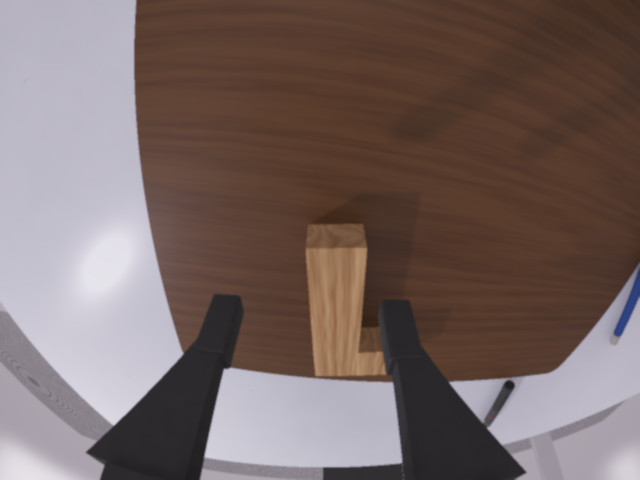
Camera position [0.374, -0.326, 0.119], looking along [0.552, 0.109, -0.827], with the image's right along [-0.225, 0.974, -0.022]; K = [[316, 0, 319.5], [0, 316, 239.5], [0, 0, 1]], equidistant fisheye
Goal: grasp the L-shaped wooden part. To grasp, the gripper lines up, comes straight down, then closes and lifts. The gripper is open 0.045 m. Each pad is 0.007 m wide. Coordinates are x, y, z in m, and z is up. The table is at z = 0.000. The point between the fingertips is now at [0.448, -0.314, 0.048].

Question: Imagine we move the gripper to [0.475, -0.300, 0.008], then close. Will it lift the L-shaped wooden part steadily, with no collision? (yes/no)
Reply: yes

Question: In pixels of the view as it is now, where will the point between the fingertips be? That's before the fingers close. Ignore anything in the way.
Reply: [331, 289]

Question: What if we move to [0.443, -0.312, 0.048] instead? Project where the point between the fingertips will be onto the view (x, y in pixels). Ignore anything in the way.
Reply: [319, 296]

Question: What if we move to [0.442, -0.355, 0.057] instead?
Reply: [175, 287]

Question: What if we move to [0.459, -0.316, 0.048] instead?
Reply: [299, 327]

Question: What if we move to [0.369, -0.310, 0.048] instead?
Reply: [408, 52]
